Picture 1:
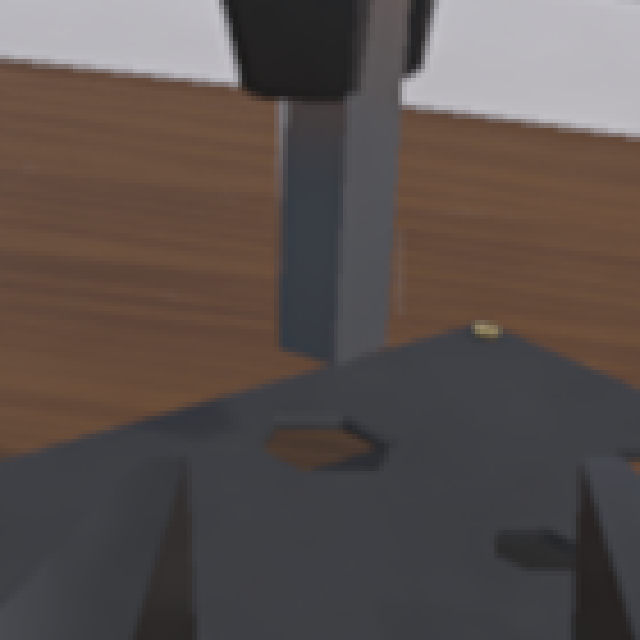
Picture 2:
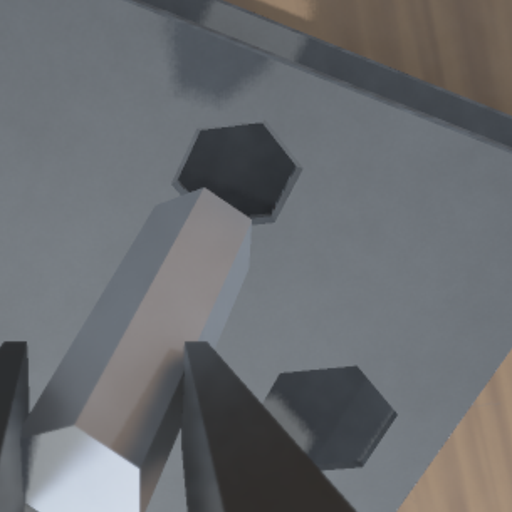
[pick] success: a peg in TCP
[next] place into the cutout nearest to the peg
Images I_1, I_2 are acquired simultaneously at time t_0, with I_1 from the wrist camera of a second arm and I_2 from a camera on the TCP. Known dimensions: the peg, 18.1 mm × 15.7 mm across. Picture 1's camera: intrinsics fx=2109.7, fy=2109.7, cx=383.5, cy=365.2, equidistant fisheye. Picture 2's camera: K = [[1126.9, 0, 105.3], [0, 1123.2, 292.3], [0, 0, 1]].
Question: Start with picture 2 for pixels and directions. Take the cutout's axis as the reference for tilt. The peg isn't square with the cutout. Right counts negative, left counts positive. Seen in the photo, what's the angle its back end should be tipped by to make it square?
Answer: -16°

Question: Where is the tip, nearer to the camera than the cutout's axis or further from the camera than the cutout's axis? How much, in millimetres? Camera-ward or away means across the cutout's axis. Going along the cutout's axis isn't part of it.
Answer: 0.2 mm further

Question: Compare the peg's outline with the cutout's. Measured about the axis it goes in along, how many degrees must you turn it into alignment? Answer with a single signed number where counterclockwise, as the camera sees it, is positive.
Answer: -21 degrees

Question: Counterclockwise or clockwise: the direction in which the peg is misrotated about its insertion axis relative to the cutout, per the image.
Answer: counterclockwise

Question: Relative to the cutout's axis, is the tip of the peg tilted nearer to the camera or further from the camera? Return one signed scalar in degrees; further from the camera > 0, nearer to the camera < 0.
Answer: -1

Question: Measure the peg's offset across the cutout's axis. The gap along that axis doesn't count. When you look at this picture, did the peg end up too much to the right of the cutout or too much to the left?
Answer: left

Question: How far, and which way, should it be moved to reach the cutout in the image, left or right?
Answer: 6.4 mm right
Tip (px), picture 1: [328, 329]
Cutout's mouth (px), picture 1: [325, 442]
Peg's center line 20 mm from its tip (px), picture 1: [334, 214]
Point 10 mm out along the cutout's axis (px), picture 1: [332, 382]
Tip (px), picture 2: [202, 237]
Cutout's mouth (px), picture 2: [236, 176]
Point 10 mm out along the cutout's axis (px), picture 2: [239, 202]
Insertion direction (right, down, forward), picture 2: [0.06, -0.52, 0.85]
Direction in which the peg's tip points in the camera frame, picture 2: [0.32, -0.53, 0.78]
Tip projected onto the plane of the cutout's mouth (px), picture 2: [200, 180]
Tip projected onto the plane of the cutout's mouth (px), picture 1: [314, 458]

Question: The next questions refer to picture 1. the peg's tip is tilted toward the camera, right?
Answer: no

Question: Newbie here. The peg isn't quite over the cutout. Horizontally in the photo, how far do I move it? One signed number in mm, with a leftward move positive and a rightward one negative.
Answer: -1.4 mm

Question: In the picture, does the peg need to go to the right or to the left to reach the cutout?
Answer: It needs to go to the right.
